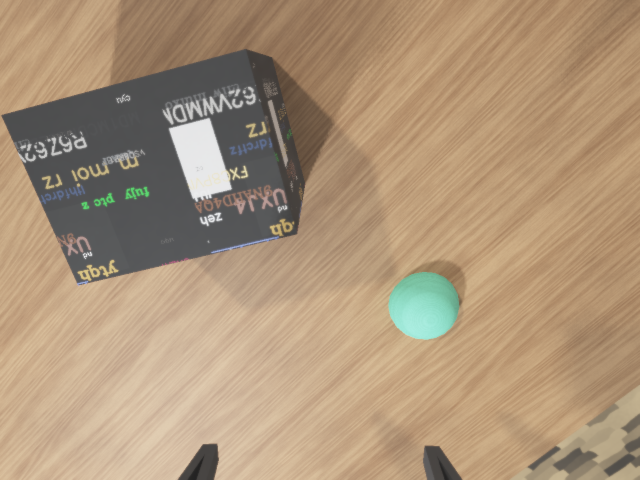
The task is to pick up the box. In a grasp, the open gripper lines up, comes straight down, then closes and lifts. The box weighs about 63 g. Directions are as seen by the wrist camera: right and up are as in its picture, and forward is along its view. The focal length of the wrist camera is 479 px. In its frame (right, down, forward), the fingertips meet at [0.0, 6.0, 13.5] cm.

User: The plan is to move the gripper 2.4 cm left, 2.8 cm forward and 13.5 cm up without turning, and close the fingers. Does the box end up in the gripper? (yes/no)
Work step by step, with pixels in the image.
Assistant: Open fingertips: [163, 18] and [334, 19]
Their height above the table: 2.5 cm
Way in: clear.
Between the pads: nothing. They close 0.9 cm to the side of it.
Answer: no
